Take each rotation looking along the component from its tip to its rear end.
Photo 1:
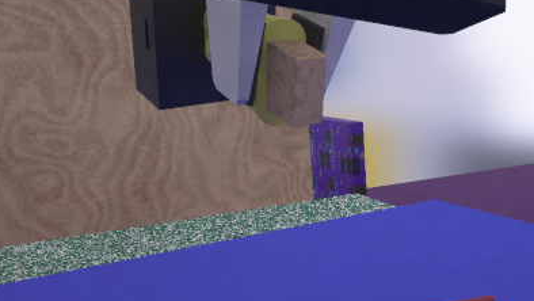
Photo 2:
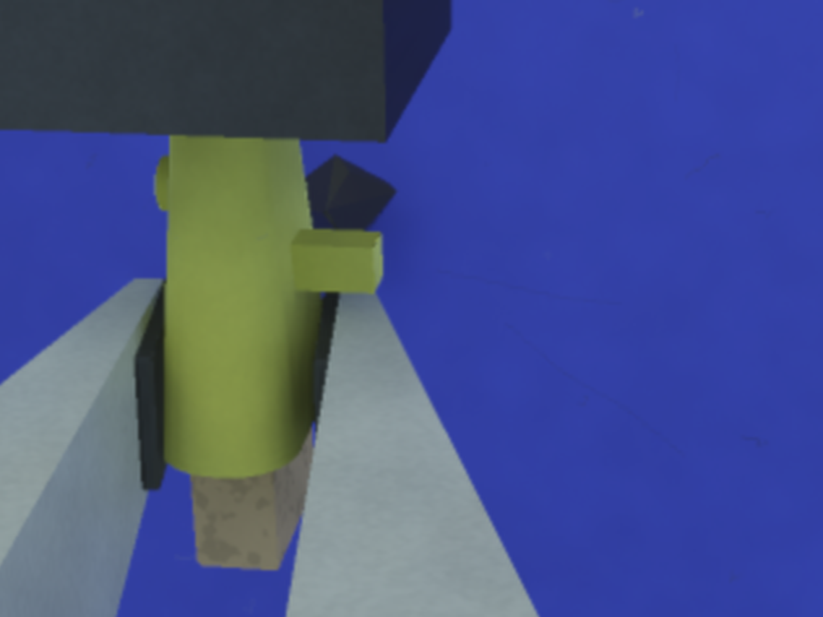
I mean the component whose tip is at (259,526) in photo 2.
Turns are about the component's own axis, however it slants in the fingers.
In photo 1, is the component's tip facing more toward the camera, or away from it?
toward
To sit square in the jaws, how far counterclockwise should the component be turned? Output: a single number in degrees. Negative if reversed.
-8
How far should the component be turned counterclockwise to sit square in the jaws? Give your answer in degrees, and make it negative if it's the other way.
-8
